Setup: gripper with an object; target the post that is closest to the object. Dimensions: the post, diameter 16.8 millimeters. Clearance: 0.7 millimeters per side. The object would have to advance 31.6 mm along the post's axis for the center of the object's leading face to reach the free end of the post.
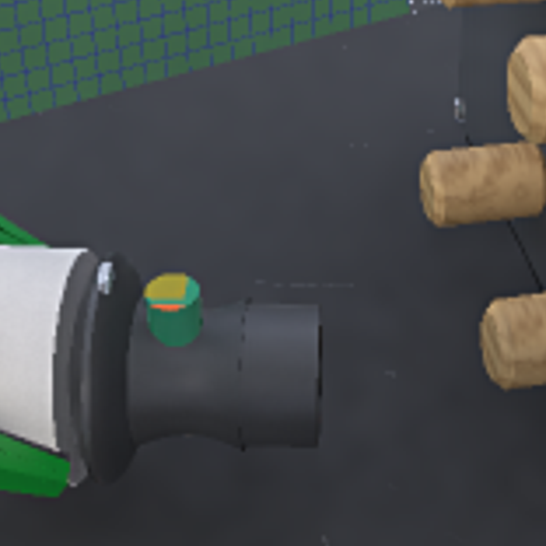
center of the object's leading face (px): x=320, y=376
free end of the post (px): x=490, y=346
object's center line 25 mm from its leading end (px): x=183, y=371
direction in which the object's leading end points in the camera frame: [0.99, 0.00, -0.12]
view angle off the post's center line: 75°
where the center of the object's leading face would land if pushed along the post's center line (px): x=489, y=354
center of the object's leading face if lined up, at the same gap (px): x=320, y=367
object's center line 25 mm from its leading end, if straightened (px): x=182, y=389
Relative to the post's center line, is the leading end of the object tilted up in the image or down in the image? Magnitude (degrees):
7° down
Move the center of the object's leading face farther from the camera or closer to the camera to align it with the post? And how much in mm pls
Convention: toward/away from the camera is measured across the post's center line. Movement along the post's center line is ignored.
Hard to tell from this view: somewhere between 7.0 mm closer and 4.0 mm farther. I'd look again from closer, or from another side.
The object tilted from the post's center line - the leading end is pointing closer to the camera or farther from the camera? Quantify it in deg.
7° closer
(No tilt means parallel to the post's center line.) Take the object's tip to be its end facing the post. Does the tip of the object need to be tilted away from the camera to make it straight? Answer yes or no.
yes
